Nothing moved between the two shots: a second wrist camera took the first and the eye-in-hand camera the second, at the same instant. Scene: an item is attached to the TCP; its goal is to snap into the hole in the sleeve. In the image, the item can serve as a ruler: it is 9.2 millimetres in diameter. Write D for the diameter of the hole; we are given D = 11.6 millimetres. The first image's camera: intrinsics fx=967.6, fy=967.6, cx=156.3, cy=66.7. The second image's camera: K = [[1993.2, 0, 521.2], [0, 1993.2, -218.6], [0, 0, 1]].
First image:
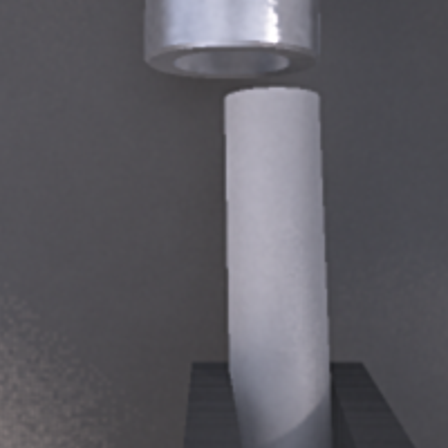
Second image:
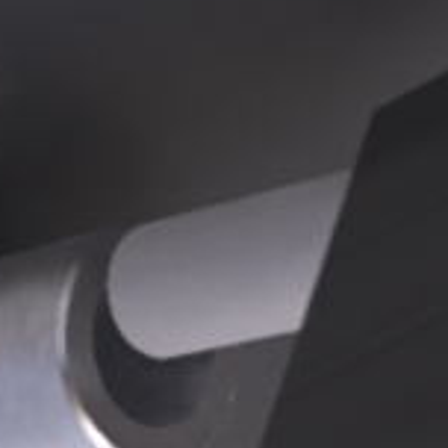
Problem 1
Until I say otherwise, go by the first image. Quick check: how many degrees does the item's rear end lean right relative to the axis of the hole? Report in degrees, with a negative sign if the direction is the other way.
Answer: 1
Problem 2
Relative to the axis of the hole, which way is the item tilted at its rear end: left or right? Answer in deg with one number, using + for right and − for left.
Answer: 1
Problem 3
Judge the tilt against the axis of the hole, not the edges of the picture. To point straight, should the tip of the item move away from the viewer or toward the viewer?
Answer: toward
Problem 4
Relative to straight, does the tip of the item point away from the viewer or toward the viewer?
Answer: away
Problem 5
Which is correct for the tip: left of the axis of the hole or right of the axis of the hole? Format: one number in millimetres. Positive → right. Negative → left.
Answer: 3.9
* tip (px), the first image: (271, 97)
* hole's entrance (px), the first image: (231, 63)
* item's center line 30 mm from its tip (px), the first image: (280, 420)
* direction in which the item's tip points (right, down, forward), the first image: [0.00, -0.97, 0.23]
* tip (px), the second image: (159, 289)
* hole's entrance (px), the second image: (154, 342)
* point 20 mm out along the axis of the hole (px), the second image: (369, 291)
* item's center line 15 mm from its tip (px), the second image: (315, 252)
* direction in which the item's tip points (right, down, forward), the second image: [-0.78, 0.30, 0.55]
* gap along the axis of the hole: 3.3 mm
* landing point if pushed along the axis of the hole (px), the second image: (126, 298)
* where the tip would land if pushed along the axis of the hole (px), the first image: (271, 64)
